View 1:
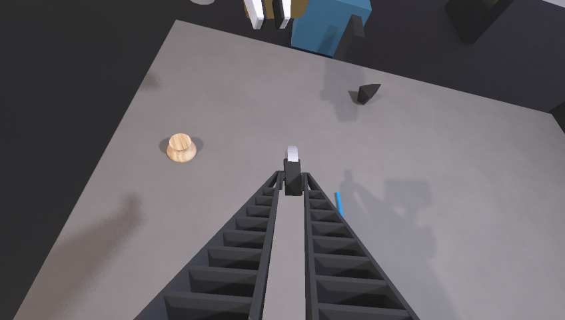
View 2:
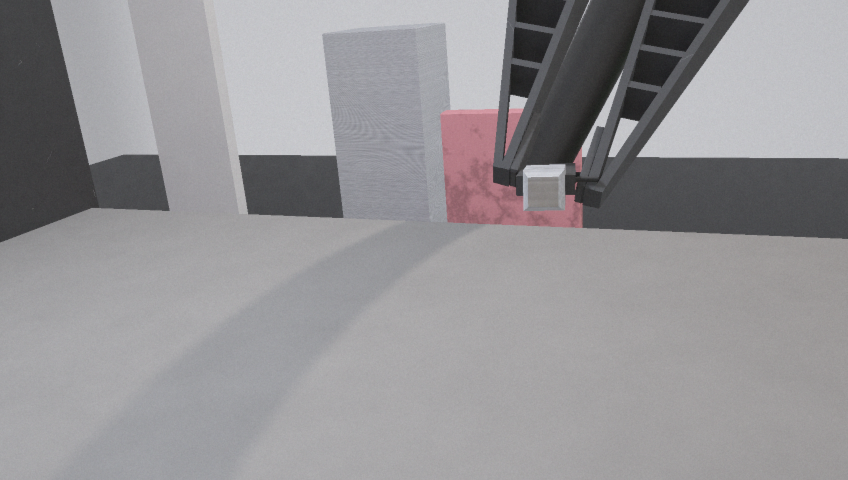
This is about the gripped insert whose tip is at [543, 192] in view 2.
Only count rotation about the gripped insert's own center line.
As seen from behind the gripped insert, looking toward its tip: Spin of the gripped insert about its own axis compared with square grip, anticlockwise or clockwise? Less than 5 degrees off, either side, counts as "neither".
clockwise

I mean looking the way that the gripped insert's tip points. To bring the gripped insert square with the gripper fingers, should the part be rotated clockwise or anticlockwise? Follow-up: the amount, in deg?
14.2 degrees anticlockwise

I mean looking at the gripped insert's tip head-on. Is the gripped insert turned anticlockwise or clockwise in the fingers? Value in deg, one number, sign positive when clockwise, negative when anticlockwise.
-14.2
